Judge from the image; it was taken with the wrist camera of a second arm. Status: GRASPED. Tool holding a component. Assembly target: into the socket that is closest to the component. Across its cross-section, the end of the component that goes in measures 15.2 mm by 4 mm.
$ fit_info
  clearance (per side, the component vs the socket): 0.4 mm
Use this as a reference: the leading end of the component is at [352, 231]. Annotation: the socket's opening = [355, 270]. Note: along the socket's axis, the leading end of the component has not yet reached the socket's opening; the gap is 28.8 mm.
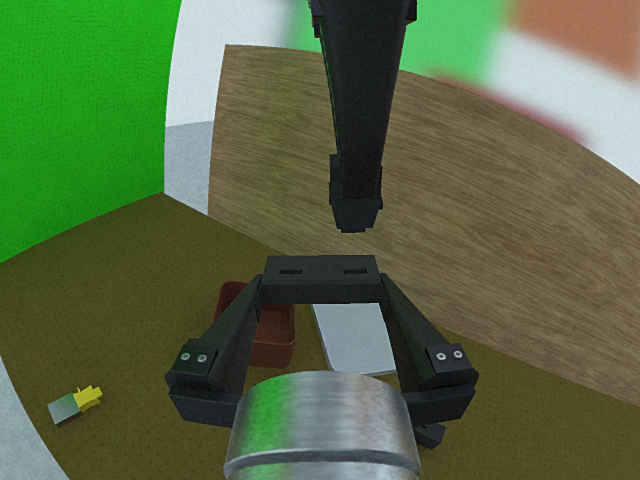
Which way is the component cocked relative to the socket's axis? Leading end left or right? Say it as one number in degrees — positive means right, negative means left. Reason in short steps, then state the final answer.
Leading end at [352, 231]
20 mm back along its center line: [353, 202]
If it were straight, that would be at [354, 202]
The difference has a component of 0.9 px left
At about 1.7 px/mm, that's 0.9 / 1.7 = 0.5 mm
Its rear end leans asin(0.5 / 20) = 1° that way, so its leading end points right
Final answer: 1
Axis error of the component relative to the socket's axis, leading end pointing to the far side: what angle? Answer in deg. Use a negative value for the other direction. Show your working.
Leading end at [352, 231]
20 mm back along its center line: [353, 202]
If it were straight, that would be at [354, 202]
The difference has a component of 0.1 px to the far side
At about 0.73 px/mm, that's 0.1 / 0.73 = 0.1 mm
Its rear end leans asin(0.1 / 20) = 0° that way
Final answer: 0
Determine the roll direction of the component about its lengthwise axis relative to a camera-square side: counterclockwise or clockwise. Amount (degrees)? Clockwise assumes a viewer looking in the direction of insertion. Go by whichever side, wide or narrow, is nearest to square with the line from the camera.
6 deg counterclockwise
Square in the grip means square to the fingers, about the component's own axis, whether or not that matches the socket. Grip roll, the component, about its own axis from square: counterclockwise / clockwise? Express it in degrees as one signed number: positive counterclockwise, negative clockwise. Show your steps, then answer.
Across its leading end, its midline runs from [341, 231] to [364, 230]
Square in the fingers, that would run from [341, 231] to [364, 230]
So it's rolled about 0°
Final answer: 0
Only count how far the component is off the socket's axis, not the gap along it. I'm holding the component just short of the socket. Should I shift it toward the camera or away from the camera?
I should shift it toward the camera.
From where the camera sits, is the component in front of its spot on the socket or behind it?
behind
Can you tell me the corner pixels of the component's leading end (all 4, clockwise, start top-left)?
[341, 230], [364, 229], [364, 232], [341, 233]
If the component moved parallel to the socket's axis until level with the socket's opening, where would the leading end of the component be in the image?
[350, 267]
